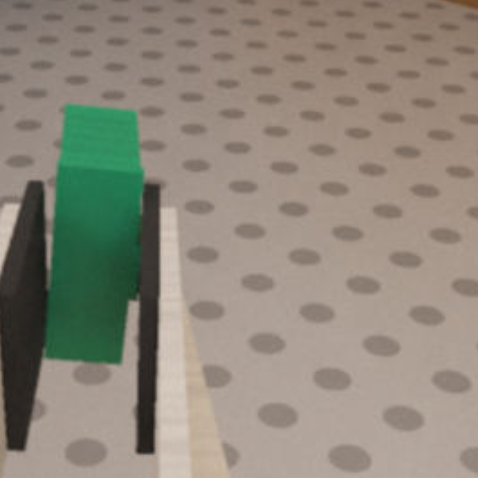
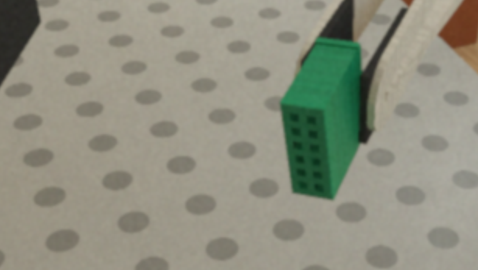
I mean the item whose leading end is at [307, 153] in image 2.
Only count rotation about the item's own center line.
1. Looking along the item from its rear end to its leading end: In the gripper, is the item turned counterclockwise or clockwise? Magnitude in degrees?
5 degrees clockwise
